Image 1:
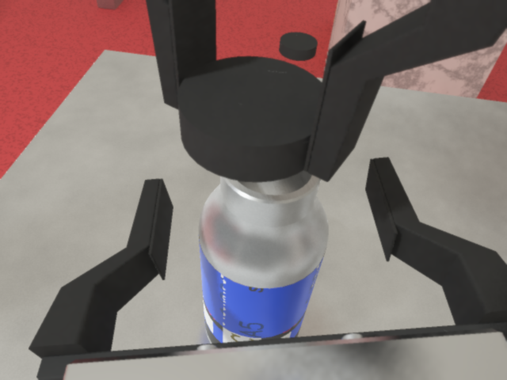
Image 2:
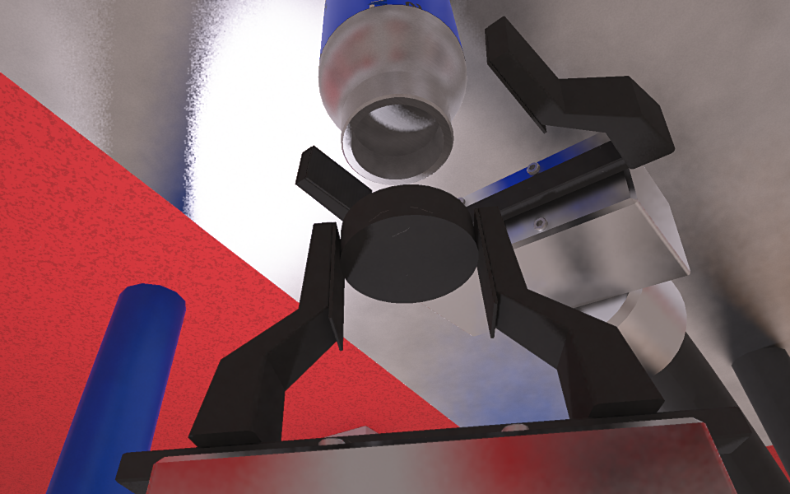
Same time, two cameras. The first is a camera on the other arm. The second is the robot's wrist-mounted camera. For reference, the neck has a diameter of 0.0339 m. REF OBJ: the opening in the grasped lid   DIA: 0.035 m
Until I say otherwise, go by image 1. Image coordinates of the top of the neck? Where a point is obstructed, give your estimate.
(271, 163)
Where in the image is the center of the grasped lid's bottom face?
(252, 131)
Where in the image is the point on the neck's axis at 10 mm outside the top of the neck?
(274, 140)
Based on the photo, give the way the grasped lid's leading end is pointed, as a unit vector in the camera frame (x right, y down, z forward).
[-0.06, 0.68, 0.73]
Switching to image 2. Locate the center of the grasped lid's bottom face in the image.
(406, 232)
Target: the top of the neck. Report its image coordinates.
(397, 144)
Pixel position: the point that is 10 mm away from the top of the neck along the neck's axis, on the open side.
(399, 166)
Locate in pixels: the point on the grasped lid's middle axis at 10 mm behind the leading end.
(408, 259)
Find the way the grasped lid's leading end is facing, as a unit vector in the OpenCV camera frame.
[-0.04, -0.75, 0.66]
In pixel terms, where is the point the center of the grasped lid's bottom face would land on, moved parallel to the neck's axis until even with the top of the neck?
(402, 179)
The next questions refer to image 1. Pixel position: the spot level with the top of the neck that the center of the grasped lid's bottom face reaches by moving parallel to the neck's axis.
(248, 189)
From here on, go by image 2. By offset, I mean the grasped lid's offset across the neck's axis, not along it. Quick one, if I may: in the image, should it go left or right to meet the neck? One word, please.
left
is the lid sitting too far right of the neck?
yes
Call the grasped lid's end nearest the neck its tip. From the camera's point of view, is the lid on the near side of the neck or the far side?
The far side.
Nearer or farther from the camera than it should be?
farther
